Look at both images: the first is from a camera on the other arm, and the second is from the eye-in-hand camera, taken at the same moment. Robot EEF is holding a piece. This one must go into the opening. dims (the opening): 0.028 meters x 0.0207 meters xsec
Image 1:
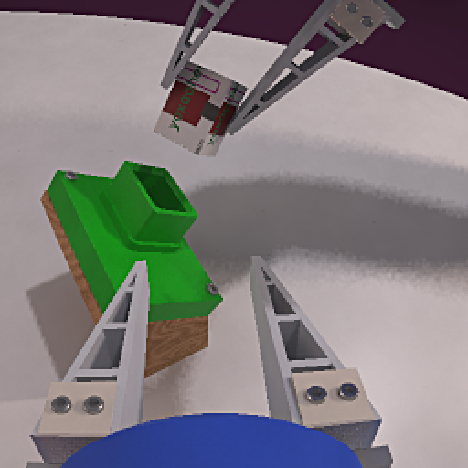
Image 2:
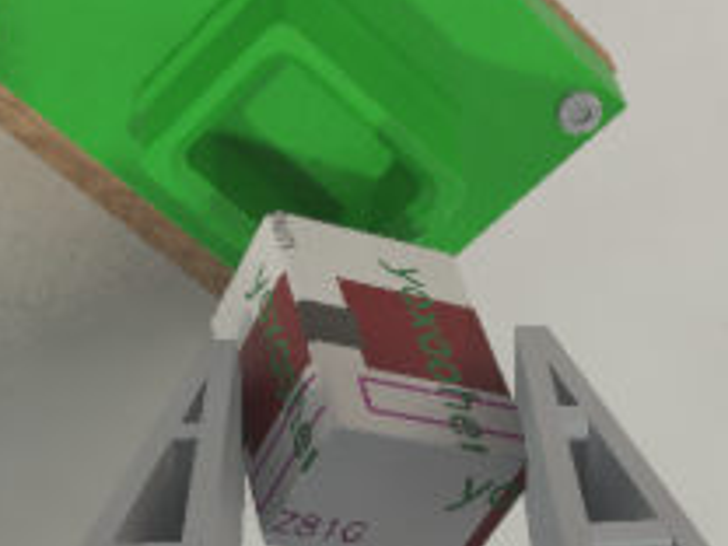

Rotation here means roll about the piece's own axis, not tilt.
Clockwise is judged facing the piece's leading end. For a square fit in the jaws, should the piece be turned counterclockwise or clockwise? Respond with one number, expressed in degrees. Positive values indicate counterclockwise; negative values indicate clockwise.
-29
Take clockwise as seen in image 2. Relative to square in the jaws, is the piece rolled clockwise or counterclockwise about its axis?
Clockwise
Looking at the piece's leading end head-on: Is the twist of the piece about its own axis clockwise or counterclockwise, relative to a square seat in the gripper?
Counterclockwise
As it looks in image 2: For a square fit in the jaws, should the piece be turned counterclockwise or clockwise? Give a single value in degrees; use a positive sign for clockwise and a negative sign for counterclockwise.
-29
